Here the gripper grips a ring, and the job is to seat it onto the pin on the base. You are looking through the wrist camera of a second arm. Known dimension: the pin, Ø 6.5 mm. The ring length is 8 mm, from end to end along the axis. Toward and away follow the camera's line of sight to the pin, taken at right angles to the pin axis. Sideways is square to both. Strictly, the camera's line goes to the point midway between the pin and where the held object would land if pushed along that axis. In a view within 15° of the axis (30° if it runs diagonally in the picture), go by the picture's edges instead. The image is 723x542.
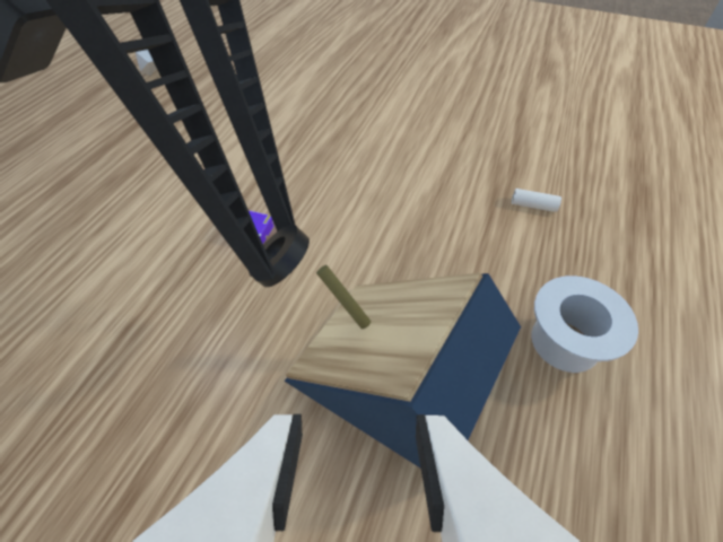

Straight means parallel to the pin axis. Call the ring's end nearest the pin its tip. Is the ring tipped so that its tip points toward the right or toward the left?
Its tip points toward the right.
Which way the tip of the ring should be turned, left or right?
It should be turned to the left.
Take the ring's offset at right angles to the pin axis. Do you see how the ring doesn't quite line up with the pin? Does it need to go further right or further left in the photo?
It needs to go further right.
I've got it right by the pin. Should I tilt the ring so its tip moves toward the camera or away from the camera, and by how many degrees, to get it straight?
Tip toward the camera, 6°
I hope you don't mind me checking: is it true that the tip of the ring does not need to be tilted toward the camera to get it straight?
No
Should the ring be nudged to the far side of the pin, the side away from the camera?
No
